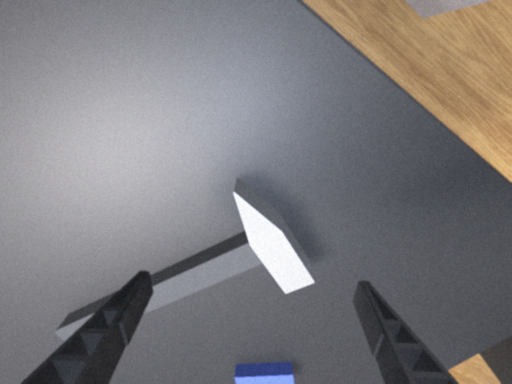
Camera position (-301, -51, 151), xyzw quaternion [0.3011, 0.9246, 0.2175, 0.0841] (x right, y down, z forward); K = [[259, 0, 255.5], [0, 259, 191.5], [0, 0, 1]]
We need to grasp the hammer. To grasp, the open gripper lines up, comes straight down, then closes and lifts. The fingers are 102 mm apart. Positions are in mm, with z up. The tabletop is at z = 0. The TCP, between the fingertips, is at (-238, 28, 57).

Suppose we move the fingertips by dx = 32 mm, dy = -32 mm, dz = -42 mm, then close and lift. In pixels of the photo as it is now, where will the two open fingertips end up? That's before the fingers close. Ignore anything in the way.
(106, 222) and (265, 229)

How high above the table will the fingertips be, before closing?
15 mm

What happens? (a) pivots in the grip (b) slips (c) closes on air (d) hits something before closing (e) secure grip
d

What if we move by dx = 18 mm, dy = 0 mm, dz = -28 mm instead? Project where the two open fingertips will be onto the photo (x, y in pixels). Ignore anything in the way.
(149, 259) and (314, 266)

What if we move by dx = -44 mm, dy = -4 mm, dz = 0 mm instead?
(213, 235) and (441, 245)

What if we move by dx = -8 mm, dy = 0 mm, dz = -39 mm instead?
(184, 228) and (347, 236)
